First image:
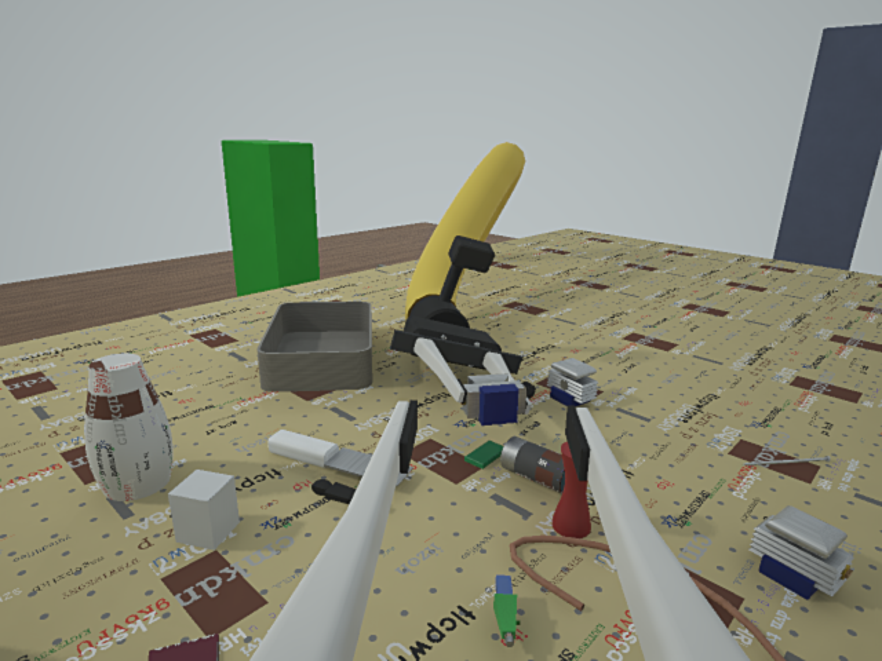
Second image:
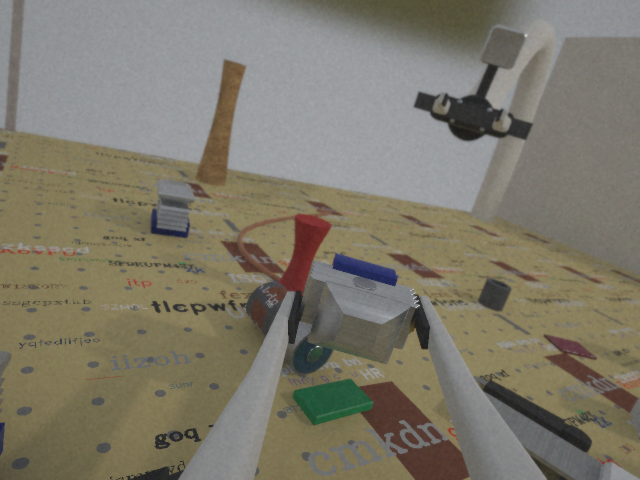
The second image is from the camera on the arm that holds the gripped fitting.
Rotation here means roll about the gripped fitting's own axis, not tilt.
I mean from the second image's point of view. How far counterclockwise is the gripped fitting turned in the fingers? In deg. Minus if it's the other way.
-15.2

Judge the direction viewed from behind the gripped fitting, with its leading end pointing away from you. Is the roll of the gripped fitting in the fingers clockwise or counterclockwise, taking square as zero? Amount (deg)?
clockwise, 15.2°
